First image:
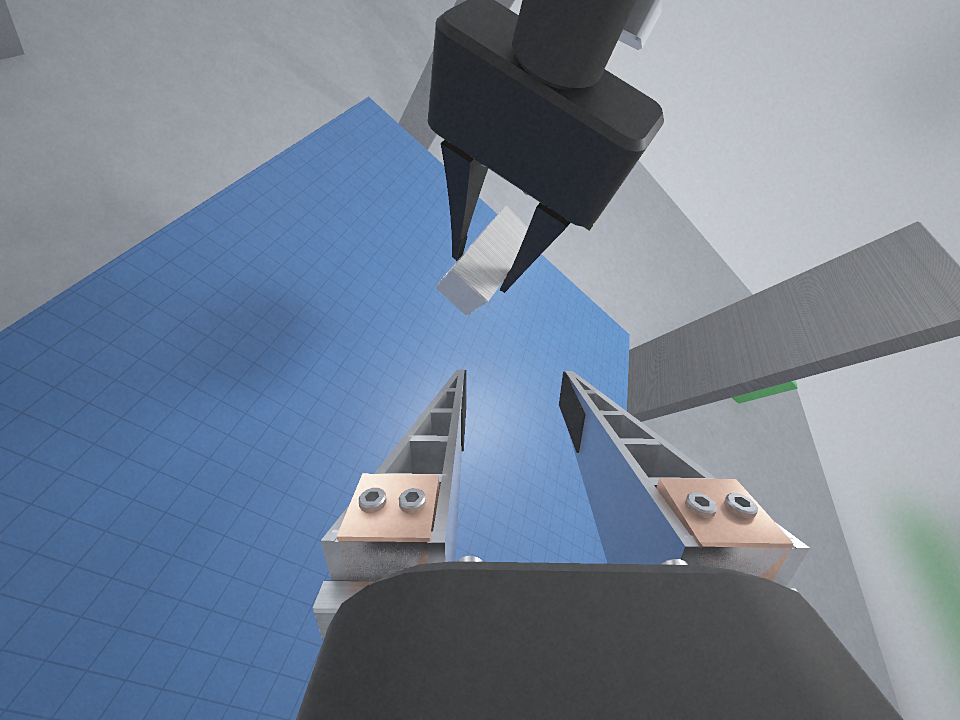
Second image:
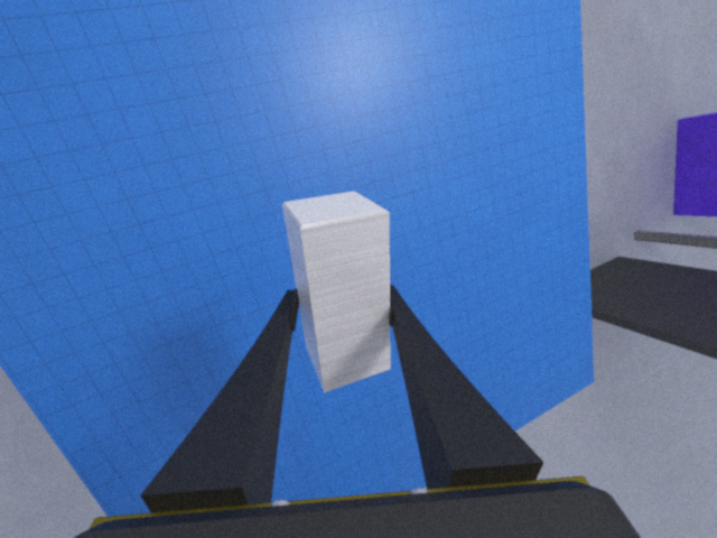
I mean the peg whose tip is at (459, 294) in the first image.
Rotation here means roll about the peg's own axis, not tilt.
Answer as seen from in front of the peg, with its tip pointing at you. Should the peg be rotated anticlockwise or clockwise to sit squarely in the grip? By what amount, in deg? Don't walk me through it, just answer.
18° anticlockwise
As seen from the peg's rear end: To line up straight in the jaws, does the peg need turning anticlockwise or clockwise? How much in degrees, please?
18° clockwise
